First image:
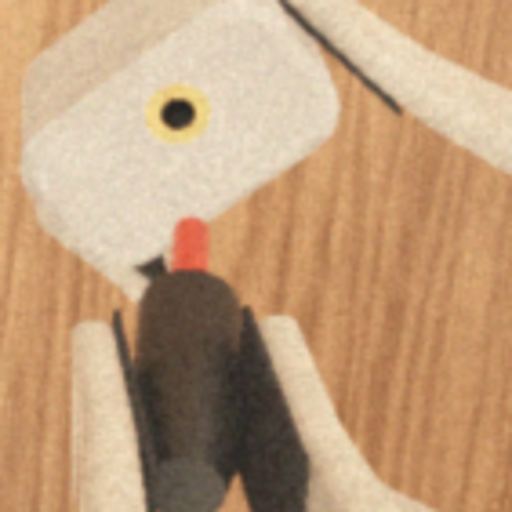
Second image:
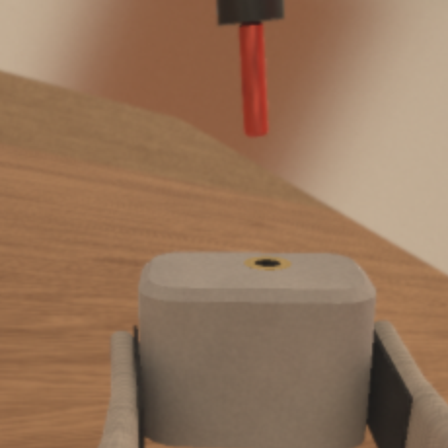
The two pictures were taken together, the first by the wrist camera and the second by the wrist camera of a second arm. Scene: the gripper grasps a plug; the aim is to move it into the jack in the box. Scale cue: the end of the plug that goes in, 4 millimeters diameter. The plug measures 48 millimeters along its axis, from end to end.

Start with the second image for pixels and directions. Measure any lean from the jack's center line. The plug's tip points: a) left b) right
b
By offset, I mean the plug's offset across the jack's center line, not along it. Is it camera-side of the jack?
Yes.
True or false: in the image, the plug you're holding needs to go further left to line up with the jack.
False
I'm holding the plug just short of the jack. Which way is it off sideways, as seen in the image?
Left.
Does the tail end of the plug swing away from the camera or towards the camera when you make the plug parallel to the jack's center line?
Towards
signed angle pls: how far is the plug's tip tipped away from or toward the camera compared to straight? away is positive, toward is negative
-3°
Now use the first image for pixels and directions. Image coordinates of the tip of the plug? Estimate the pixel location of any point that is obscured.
[190, 229]
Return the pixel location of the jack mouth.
[177, 113]
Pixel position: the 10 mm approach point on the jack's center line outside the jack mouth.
[184, 148]
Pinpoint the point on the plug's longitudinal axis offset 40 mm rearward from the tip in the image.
[186, 438]
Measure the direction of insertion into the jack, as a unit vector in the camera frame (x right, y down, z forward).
[0.10, -0.44, 0.89]
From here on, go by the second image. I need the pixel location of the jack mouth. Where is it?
[267, 263]
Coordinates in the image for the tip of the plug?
[256, 136]
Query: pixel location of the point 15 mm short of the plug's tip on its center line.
[251, 41]
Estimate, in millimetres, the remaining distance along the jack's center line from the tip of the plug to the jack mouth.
23 mm
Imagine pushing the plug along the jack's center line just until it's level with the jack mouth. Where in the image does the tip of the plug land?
[252, 268]
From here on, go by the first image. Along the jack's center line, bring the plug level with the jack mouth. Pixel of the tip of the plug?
[175, 144]
